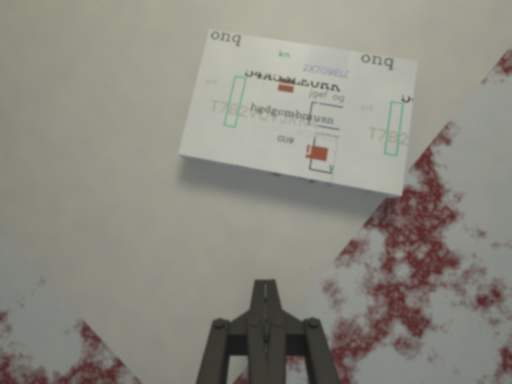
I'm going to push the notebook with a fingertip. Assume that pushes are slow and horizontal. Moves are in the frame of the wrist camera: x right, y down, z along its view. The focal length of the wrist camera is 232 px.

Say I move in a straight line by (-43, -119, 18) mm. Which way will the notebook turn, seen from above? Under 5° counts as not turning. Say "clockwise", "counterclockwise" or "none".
clockwise

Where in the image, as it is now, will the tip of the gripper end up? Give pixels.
(198, 94)

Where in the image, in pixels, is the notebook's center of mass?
(297, 111)

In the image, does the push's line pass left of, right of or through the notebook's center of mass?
Left of it
